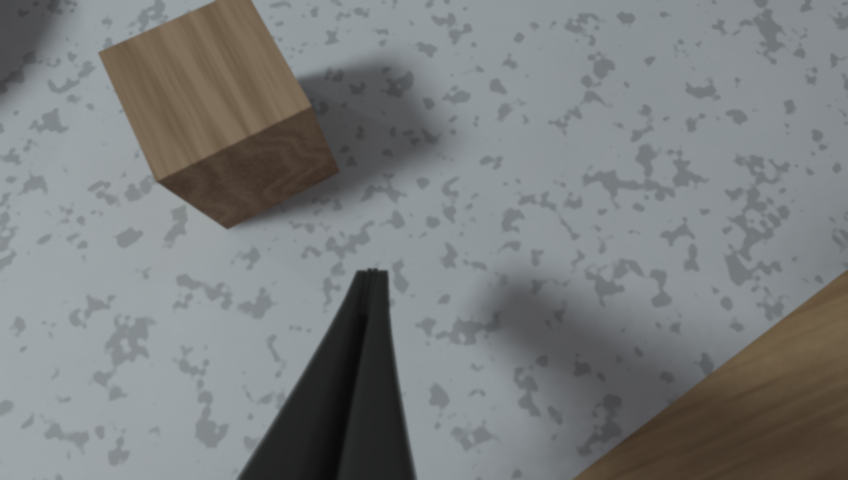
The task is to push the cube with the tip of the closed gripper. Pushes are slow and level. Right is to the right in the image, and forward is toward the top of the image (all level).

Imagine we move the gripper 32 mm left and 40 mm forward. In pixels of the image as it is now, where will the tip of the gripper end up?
[244, 133]

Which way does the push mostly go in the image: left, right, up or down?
up

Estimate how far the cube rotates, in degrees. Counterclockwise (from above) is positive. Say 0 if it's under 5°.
0

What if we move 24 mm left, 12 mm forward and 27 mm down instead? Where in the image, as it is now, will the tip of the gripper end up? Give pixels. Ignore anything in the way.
[299, 268]

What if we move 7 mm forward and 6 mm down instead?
[377, 275]

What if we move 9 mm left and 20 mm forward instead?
[338, 213]
